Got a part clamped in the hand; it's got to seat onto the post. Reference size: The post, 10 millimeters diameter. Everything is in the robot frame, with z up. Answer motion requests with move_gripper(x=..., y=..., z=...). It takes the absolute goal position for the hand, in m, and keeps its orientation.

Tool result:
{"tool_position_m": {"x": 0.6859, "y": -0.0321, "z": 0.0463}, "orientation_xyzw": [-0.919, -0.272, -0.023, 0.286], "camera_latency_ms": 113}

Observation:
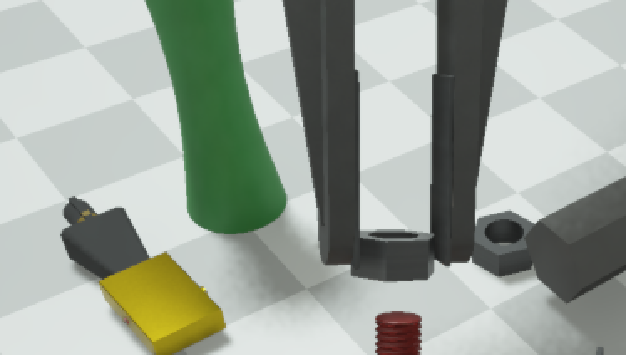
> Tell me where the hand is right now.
{"x": 0.6859, "y": -0.0321, "z": 0.0463}
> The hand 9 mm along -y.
move_gripper(x=0.6859, y=-0.0411, z=0.0463)
